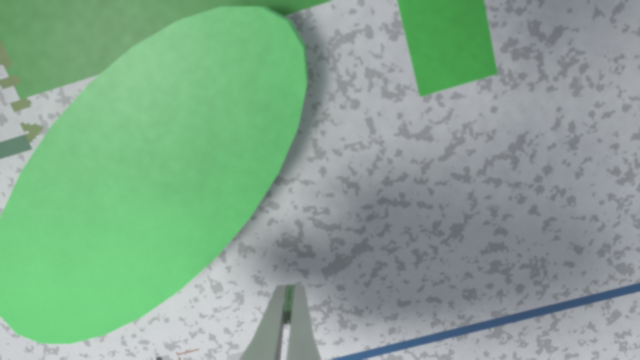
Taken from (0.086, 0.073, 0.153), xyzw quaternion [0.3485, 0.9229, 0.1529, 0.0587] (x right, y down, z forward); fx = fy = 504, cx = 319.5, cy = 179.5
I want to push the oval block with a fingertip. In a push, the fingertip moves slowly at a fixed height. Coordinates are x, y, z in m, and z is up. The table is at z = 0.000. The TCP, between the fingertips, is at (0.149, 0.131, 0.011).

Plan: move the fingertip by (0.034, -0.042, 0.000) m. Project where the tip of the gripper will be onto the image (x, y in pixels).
(120, 265)

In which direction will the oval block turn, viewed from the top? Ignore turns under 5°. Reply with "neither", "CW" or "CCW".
CW

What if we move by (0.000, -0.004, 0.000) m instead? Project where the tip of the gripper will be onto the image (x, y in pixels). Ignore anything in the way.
(283, 283)
